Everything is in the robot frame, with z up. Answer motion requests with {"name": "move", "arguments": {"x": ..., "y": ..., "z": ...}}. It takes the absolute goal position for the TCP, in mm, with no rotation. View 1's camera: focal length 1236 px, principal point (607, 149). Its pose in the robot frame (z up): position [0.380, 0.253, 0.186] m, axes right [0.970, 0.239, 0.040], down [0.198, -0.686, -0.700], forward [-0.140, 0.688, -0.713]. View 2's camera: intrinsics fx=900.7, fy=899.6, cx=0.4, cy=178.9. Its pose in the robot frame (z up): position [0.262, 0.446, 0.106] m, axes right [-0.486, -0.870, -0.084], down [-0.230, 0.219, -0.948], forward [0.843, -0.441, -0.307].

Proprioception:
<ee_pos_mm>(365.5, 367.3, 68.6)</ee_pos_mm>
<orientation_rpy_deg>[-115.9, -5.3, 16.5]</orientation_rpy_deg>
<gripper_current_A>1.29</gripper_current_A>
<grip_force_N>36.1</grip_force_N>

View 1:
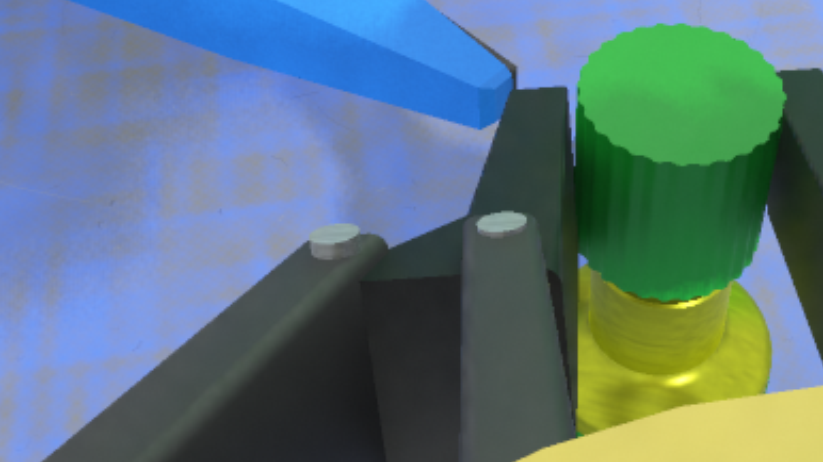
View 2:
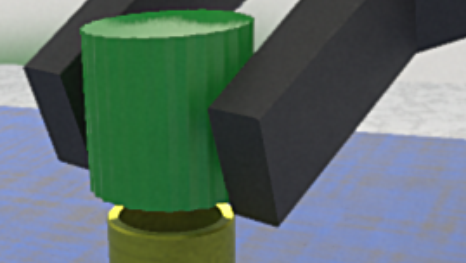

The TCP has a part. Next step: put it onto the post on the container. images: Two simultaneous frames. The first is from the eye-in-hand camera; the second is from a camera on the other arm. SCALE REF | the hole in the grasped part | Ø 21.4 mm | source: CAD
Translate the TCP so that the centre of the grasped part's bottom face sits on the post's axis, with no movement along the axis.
{"name": "move", "arguments": {"x": 365.6, "y": 367.6, "z": 68.6}}
